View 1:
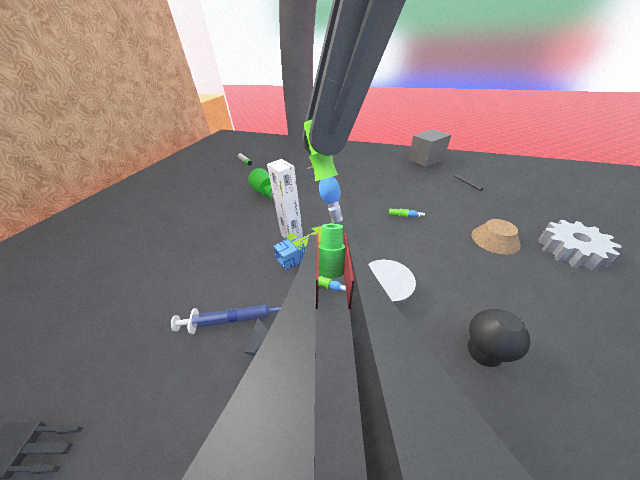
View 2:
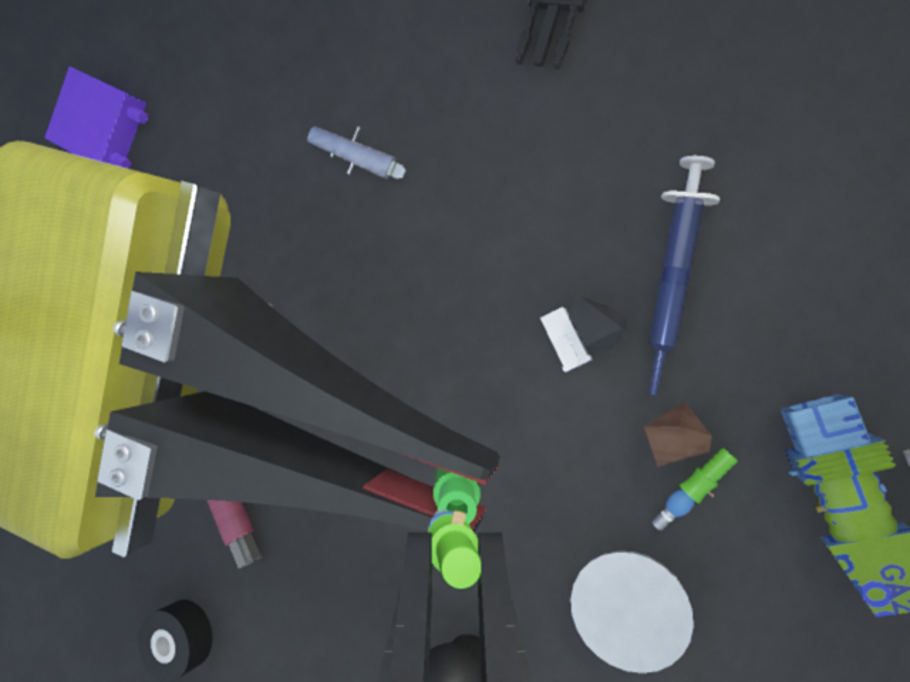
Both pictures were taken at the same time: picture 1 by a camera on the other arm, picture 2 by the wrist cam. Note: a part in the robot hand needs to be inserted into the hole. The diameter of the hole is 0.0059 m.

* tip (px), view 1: [337, 221]
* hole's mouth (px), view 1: [332, 226]
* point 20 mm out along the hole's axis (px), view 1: [333, 183]
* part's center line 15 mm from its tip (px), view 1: [329, 188]
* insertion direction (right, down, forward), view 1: [-0.01, 0.95, 0.30]
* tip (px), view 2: [442, 519]
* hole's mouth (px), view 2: [457, 509]
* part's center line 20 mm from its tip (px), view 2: [449, 537]
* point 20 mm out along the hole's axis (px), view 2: [457, 548]
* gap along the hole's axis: 0.003 m
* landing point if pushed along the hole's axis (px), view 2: [442, 513]
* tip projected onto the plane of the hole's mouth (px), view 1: [337, 228]
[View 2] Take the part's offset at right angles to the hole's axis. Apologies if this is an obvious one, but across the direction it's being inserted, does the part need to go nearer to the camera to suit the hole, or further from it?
nearer
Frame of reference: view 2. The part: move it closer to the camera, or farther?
Closer
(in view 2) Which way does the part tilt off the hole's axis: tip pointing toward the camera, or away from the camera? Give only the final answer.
away
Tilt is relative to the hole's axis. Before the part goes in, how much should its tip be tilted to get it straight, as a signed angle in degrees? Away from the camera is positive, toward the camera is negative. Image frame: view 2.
-14.8°
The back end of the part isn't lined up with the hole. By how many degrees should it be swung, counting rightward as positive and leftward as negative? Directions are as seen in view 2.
-5.5°
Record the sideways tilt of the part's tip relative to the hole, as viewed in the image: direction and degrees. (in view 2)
Left, 5.5°
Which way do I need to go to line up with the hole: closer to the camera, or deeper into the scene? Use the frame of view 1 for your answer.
Deeper into the scene.
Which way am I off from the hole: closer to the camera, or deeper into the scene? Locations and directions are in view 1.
Closer to the camera.
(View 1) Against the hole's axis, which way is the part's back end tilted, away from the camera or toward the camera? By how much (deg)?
away, 0.8°
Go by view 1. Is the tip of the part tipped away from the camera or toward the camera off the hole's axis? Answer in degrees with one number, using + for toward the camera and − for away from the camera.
0.8
